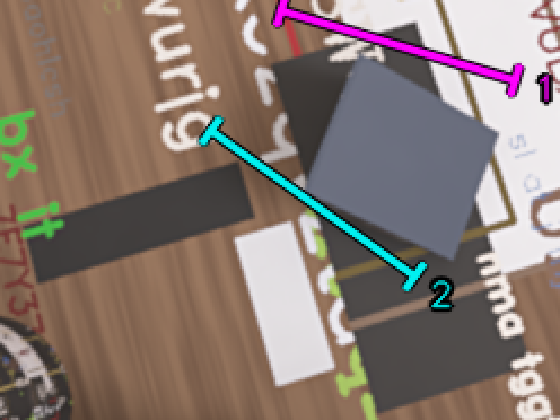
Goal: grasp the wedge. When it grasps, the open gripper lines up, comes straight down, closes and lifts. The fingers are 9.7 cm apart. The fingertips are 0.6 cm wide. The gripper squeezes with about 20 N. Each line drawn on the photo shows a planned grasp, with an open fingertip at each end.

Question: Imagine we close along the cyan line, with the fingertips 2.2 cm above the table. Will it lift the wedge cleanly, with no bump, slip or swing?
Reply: No
